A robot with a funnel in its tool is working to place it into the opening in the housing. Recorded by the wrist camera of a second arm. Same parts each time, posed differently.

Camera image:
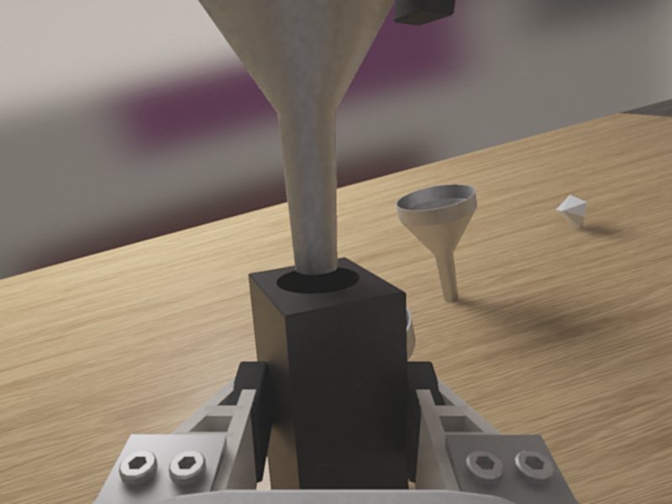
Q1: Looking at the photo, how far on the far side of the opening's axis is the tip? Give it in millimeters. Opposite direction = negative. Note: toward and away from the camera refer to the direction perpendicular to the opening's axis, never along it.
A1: 2.3
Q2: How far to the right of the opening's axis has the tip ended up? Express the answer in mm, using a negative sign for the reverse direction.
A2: -0.3
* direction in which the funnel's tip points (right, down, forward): [0.05, 0.96, 0.27]

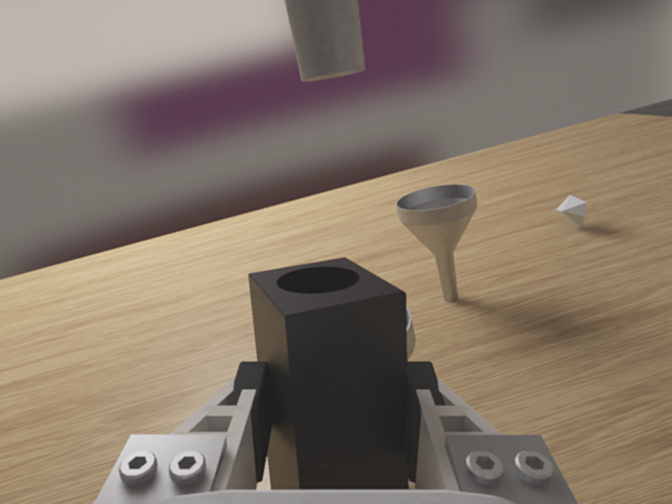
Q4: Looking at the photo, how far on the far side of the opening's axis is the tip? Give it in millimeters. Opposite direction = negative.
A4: -26.6
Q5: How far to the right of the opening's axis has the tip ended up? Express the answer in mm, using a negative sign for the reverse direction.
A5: 5.2
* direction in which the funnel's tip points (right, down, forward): [0.17, 0.94, 0.29]

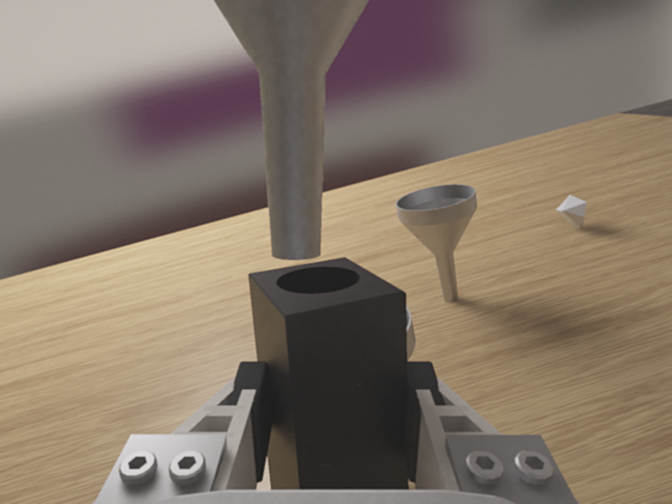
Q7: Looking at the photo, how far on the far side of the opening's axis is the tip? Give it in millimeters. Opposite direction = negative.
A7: -10.8
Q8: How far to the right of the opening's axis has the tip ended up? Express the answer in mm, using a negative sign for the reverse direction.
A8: -4.5
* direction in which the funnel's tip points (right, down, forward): [0.00, 0.98, 0.21]

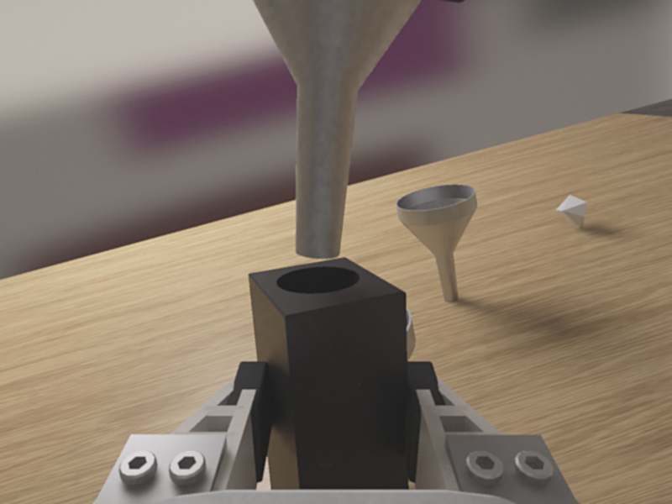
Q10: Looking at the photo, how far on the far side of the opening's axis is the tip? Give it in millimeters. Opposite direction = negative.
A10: -1.8
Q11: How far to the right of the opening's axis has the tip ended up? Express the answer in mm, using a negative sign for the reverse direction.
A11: 0.3
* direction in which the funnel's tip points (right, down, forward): [-0.07, 0.96, 0.26]

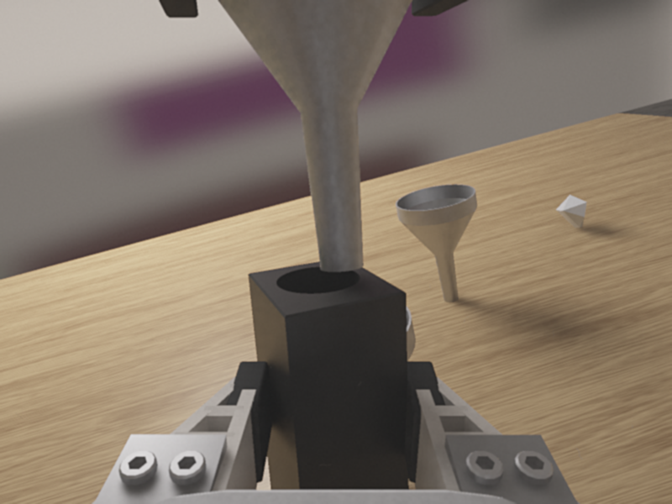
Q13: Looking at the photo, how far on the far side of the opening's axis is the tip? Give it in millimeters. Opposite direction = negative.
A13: 0.7
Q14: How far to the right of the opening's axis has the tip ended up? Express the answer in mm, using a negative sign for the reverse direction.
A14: 5.8
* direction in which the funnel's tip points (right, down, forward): [0.08, 0.98, 0.16]

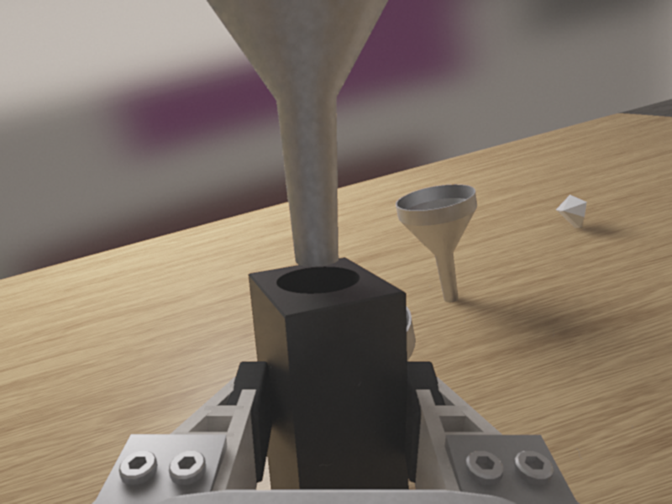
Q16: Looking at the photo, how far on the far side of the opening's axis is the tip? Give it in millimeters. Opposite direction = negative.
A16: 0.0
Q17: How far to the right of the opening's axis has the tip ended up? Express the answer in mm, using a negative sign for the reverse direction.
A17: 0.0
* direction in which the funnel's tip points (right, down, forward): [0.05, 0.96, 0.27]

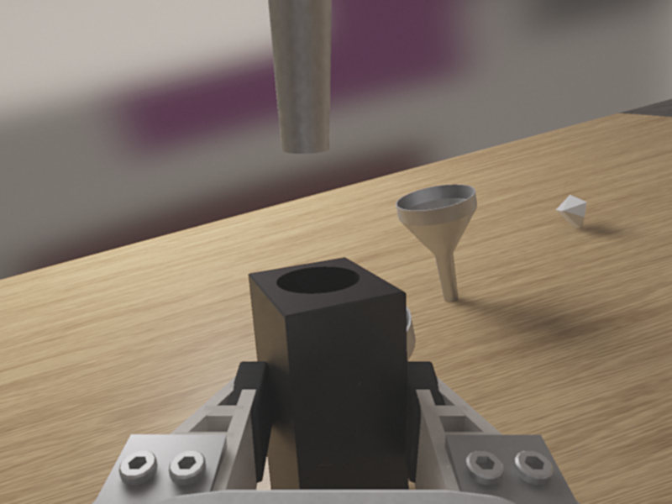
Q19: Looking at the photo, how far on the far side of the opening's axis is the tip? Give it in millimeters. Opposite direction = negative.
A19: -2.1
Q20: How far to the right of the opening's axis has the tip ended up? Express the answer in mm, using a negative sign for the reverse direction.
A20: -0.9
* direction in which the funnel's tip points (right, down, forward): [0.02, 0.93, 0.37]
